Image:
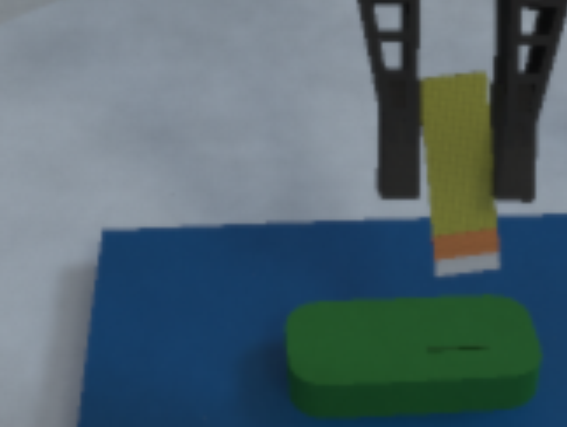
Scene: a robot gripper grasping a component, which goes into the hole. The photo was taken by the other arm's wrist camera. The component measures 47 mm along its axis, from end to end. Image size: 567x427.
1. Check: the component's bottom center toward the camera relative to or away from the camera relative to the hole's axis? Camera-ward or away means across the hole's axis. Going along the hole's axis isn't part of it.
toward
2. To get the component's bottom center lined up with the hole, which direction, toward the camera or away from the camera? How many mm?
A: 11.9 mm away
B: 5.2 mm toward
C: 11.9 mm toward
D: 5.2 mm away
D
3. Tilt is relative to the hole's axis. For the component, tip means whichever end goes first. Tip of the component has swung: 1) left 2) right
2
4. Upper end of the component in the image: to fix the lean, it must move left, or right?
right
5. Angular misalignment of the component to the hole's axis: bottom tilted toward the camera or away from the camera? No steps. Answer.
toward
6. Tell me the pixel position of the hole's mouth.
[457, 347]
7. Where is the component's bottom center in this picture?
[467, 271]
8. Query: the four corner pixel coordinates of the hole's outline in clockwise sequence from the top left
[427, 347], [487, 345], [488, 347], [427, 350]
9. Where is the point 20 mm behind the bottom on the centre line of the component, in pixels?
[461, 190]
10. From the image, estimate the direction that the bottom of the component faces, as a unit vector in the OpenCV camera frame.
[0.10, 0.88, 0.46]
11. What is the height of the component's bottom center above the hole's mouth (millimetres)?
27.3
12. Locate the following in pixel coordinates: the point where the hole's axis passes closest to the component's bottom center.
[466, 258]
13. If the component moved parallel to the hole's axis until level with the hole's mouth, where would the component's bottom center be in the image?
[458, 361]
